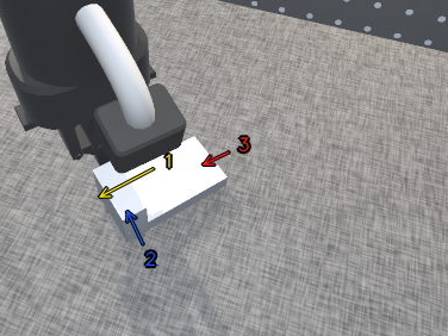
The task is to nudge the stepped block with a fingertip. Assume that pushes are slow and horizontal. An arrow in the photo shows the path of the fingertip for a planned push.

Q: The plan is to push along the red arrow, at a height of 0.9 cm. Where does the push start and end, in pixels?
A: From (228, 152) to (203, 164)

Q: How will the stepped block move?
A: It slides along with almost no turn.
